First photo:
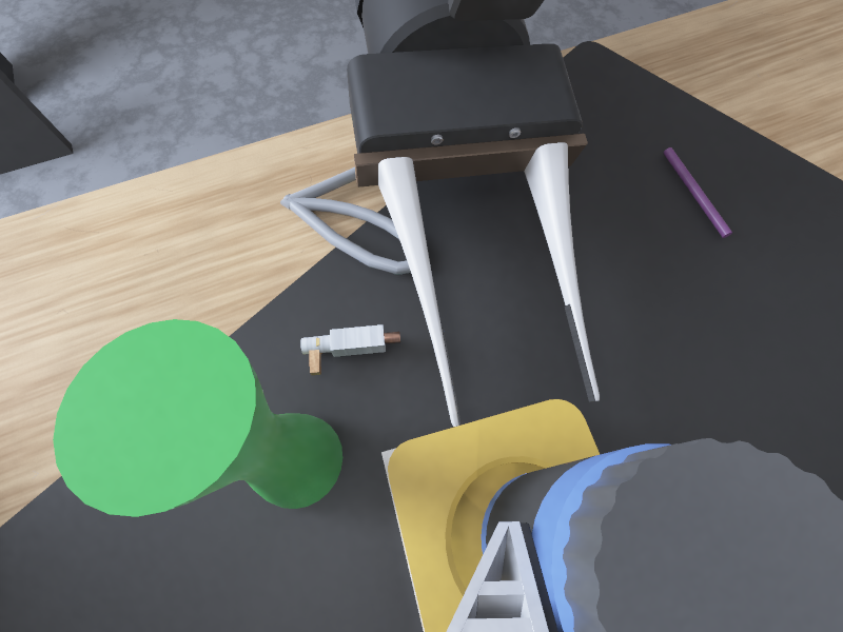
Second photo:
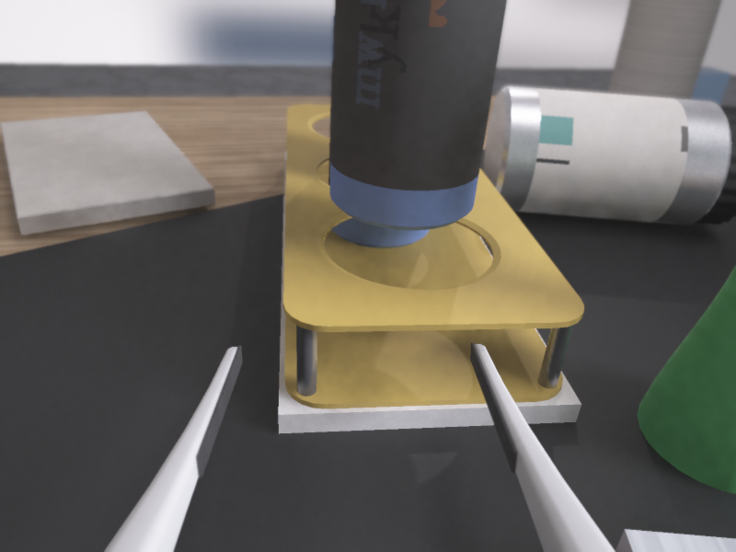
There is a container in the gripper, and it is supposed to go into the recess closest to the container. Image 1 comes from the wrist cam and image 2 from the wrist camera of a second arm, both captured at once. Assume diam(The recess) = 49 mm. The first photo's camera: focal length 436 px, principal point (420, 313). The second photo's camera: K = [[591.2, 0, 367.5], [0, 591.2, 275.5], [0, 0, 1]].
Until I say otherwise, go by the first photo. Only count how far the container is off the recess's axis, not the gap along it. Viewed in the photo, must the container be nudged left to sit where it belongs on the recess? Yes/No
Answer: Yes
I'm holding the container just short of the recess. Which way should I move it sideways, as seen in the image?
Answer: Left.
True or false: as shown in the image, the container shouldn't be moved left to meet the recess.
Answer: False
